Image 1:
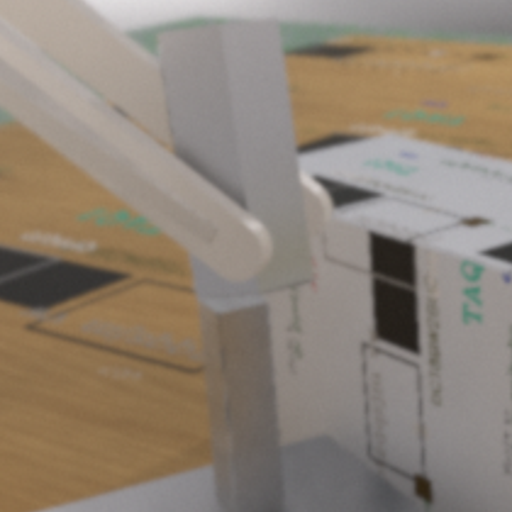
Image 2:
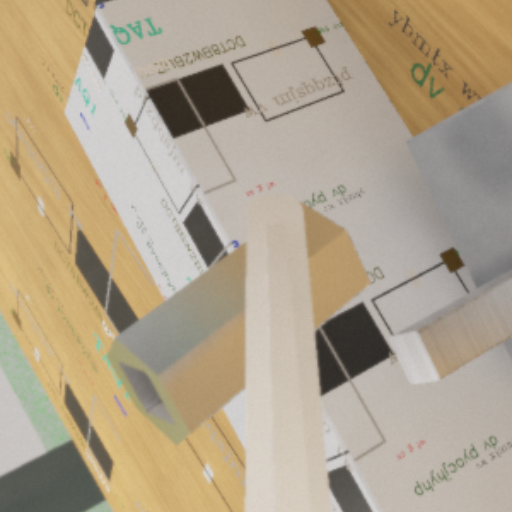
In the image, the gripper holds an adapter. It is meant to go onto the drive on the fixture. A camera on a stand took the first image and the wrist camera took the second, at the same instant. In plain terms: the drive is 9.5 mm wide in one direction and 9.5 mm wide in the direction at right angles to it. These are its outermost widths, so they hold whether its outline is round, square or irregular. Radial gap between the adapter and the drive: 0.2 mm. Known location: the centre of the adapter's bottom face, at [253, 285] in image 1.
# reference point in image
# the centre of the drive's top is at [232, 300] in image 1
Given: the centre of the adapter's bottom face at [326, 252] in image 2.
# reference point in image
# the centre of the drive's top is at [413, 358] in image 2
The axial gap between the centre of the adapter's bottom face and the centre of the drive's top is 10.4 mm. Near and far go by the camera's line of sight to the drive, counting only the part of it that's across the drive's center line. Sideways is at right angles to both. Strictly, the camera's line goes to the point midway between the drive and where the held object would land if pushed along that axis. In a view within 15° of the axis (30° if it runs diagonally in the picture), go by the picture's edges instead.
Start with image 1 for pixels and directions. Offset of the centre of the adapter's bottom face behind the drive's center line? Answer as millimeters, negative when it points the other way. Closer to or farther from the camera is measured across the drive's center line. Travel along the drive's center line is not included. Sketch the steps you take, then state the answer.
Image 1: leading end at [253, 285], drive at [232, 300]
Image 2: leading end at [326, 252], drive at [413, 358]
Let g be the gap along the axis, d the offset away from image 1's camera, and s the offset to the right in image 1
s ≈ 3.5 mm
In image 1 it looks 1.9 mm out along the axis: 0.95 g + 0.33 d = 1.9
In image 2 it looks -22.4 mm across the axis (down is positive): 0.84 d - 0.53 s = -22.4
Solving: g = 10.5 mm, d = -24.5 mm
Answer: -24.5
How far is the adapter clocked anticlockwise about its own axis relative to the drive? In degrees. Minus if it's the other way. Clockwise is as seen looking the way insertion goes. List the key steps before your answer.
Across its leading end, its midline runs from [195, 294] to [310, 276]
Matched to the drive, that would run from [199, 296] to [306, 274]
So it's rolled about 18° clockwise
Answer: -18
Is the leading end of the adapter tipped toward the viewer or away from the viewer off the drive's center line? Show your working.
If it were straight, the adapter would be seen about 72° from end-on
It's seen about 82° from end-on
Its rear end leans 82 - 72 = 10° away from the viewer, so its leading end points toward the viewer
Answer: toward
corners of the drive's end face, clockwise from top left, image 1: [196, 298], [247, 287], [269, 302], [217, 313]
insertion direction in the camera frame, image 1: [0.06, 0.96, 0.29]
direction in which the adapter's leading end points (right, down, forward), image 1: [0.13, 0.98, 0.12]
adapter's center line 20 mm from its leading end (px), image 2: [240, 319]
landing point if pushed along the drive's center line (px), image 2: [372, 230]
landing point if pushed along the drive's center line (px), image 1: [258, 349]
